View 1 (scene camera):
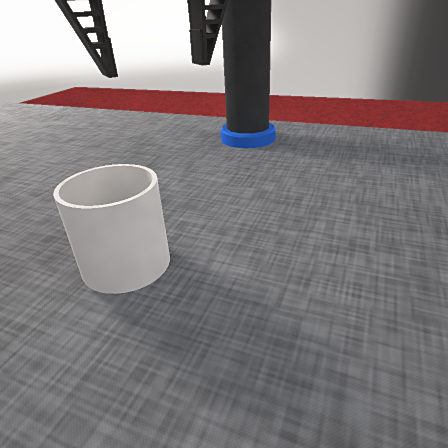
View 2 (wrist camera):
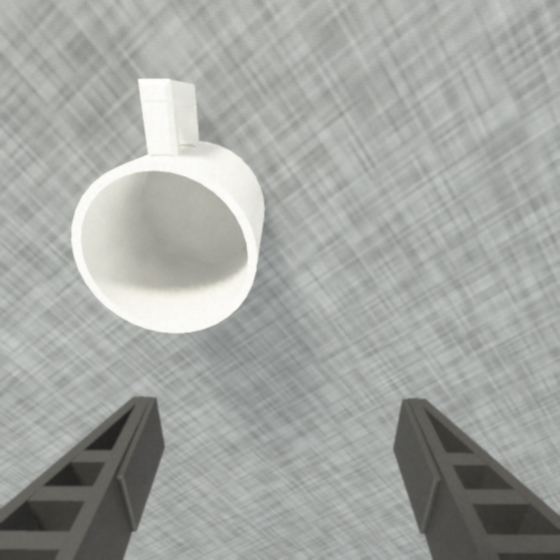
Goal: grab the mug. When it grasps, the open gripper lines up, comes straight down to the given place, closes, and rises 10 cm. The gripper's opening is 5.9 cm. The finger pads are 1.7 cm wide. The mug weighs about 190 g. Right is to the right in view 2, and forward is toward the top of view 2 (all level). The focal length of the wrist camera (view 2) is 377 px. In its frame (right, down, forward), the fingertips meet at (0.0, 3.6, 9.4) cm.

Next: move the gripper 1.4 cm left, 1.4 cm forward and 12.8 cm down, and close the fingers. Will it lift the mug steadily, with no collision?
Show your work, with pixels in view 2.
Open fingertips: (199, 221) and (308, 222)
Their height above the table: 2.7 cm
Way in: clear.
The fingers overlap it by 5.1 cm from their tips.
Width at the pads: 0.3 cm
Once gripped, the pads press on it about 10° from head-on.
Weight: about 190 g
Center of mass: (188, 212), 3.7 cm horizontally from the middle of where it's gripped
The pads can hold that.
Answer: Yes

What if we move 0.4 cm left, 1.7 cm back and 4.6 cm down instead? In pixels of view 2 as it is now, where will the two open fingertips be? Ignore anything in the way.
(193, 362) and (348, 363)

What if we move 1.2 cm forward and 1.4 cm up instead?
(133, 430) and (424, 432)

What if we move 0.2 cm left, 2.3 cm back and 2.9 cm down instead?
(189, 407) and (360, 408)

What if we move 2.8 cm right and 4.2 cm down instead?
(276, 330) and (444, 331)
